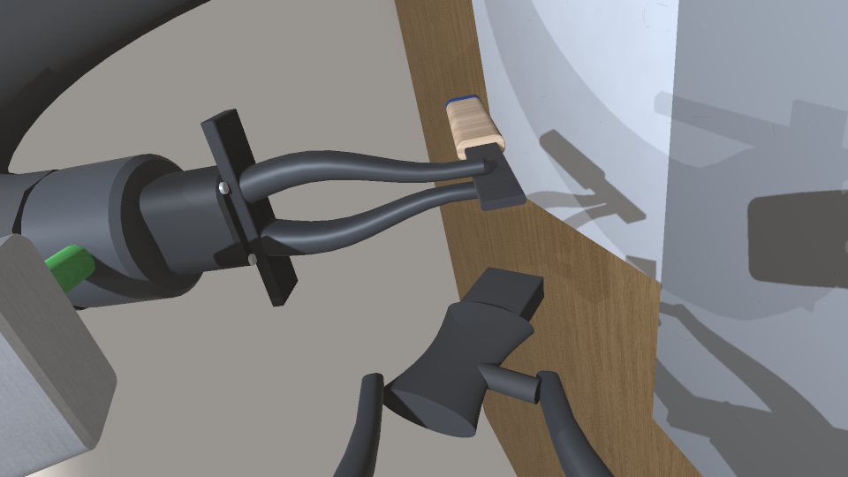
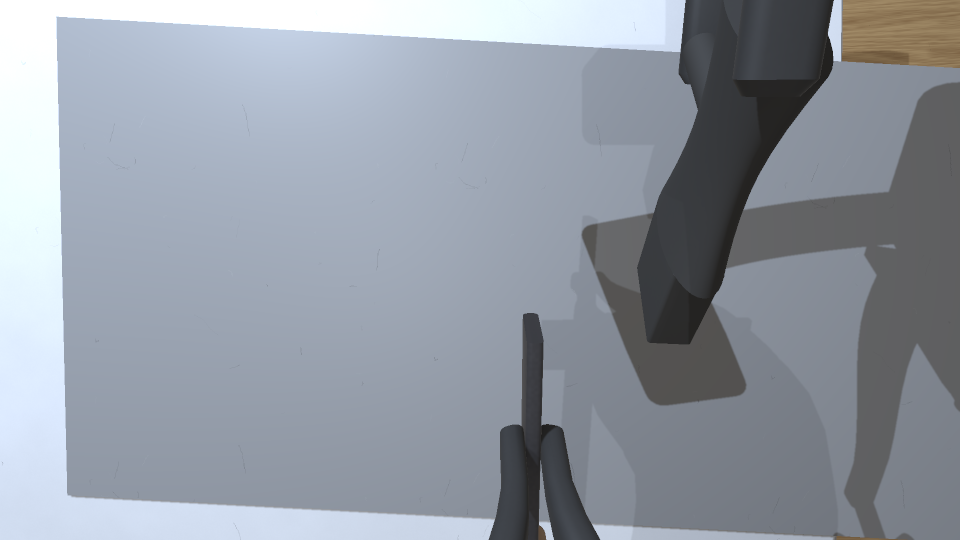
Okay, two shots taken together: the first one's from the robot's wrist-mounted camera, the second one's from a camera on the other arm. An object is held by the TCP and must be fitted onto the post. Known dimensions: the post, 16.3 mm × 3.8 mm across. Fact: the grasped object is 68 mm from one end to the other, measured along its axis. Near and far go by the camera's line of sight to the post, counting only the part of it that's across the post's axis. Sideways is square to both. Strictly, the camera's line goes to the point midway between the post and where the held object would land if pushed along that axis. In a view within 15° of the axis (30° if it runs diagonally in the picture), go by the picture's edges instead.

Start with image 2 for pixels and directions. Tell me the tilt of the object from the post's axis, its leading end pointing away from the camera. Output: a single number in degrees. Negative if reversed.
+31.1
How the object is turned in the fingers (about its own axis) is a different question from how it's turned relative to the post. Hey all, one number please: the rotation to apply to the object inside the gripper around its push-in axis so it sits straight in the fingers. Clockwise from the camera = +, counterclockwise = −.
8.1°
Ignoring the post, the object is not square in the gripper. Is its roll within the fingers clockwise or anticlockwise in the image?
Anticlockwise
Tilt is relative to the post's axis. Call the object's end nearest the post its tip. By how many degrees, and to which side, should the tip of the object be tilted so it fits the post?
5.7° to the right
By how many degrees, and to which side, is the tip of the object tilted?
5.7° to the left
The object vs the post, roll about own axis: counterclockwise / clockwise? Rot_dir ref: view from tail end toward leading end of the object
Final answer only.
Clockwise
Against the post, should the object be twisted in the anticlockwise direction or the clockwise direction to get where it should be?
anticlockwise
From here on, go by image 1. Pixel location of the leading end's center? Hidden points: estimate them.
(515, 281)
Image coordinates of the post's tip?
(503, 203)
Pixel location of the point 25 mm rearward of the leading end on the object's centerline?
(487, 321)
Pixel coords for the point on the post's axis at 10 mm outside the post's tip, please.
(508, 214)
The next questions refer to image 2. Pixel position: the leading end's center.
(662, 303)
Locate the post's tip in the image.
(532, 327)
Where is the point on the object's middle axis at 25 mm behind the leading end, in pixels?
(690, 230)
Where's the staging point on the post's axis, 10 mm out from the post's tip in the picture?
(533, 288)
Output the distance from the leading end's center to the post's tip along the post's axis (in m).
0.0058
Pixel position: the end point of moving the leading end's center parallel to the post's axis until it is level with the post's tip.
(659, 326)
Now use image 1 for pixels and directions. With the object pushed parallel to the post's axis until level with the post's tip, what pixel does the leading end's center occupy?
(512, 274)
